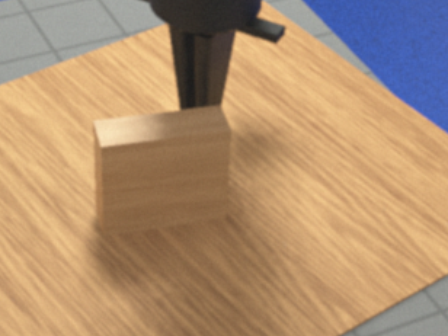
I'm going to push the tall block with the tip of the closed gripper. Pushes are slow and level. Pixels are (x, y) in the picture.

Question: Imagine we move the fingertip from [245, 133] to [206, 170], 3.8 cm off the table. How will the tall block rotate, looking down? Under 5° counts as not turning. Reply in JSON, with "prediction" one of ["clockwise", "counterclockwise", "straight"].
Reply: {"prediction": "clockwise"}
